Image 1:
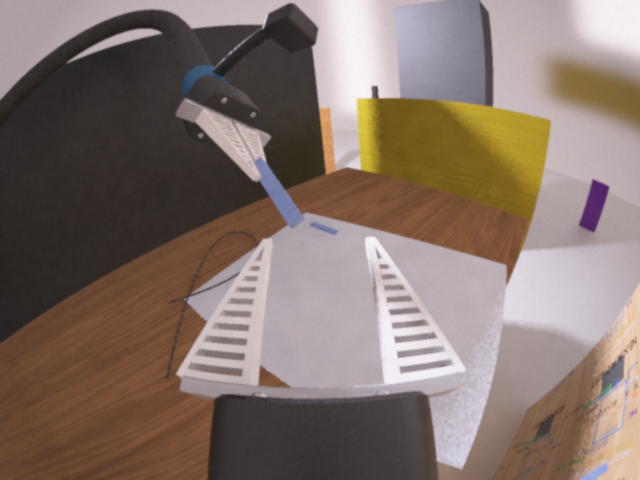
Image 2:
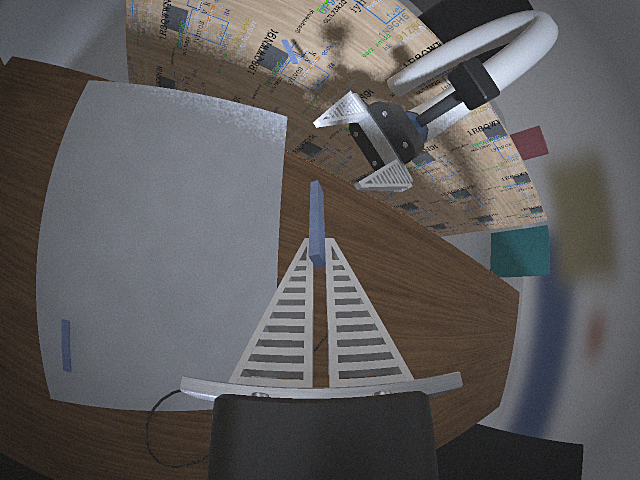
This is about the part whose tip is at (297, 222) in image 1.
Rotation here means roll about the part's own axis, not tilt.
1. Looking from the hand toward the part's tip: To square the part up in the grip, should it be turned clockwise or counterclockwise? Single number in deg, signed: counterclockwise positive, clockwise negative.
-19
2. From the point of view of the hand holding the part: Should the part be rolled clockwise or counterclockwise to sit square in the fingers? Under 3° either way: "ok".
clockwise
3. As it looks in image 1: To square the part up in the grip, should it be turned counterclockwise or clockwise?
counterclockwise
